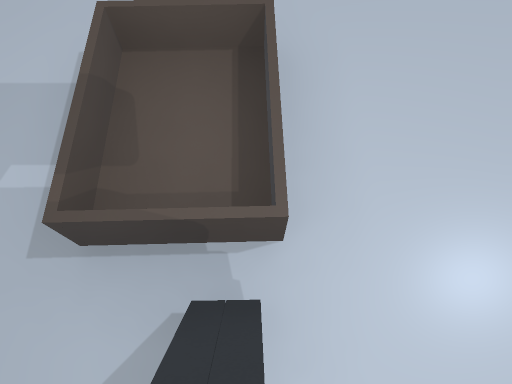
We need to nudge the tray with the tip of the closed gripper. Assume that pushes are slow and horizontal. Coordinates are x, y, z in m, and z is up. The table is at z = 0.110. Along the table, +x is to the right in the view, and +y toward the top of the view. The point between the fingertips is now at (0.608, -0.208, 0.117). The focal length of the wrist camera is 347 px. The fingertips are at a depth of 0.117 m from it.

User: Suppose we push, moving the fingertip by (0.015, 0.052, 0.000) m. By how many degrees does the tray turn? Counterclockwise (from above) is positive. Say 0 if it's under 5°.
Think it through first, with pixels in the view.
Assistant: The push goes from (226, 326) to (268, 187).
In the view, it goes mostly up.
The center of mass is at (185, 118).
The push's line passes right of the center of mass.
Pushing up, right of the center of mass, turns it counterclockwise.
Answer: 15
